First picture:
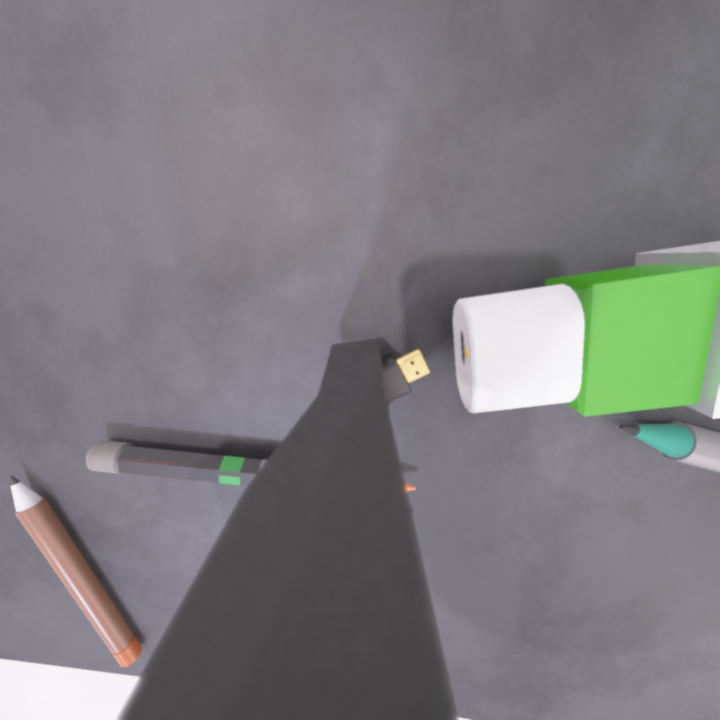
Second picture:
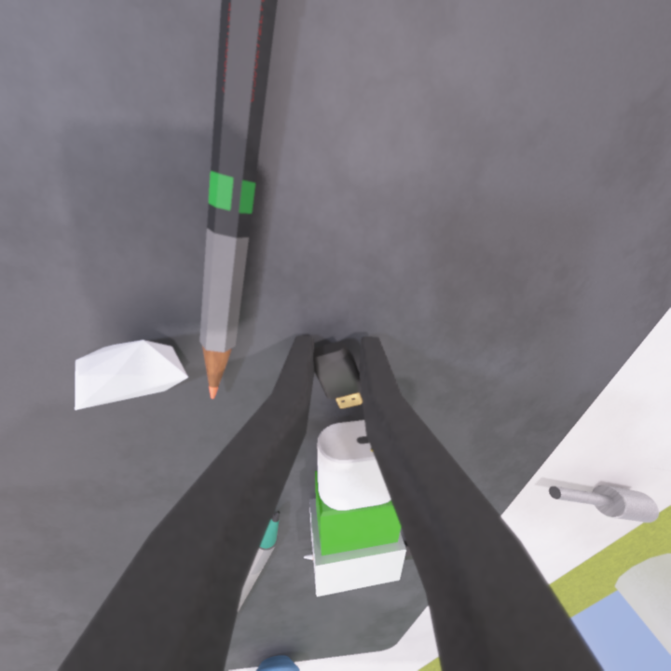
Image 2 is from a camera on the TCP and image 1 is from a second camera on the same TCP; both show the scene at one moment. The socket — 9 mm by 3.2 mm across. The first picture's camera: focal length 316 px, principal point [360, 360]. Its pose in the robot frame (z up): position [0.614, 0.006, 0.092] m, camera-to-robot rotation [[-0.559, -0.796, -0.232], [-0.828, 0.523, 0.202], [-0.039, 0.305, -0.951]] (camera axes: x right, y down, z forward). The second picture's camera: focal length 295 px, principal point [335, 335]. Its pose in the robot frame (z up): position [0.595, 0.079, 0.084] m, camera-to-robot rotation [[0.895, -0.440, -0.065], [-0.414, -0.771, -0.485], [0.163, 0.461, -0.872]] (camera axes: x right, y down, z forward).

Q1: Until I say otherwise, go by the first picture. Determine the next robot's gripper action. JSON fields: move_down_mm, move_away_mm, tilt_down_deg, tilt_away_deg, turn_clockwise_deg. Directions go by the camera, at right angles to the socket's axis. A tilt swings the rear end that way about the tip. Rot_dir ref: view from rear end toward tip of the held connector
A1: {"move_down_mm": -2.0, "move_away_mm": -9.6, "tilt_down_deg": -19, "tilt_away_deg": -5, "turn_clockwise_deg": -10}
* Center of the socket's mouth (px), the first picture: [462, 348]
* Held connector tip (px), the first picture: [424, 360]
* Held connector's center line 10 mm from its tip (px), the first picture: [392, 376]
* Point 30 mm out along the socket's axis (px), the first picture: [344, 363]
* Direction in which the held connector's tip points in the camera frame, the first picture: [0.88, -0.44, -0.15]
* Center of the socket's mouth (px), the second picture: [369, 439]
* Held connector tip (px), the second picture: [350, 404]
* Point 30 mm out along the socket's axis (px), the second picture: [376, 364]
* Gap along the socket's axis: 8.6 mm
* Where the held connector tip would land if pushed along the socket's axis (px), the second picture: [350, 422]
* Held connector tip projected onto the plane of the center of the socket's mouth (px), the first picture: [455, 356]
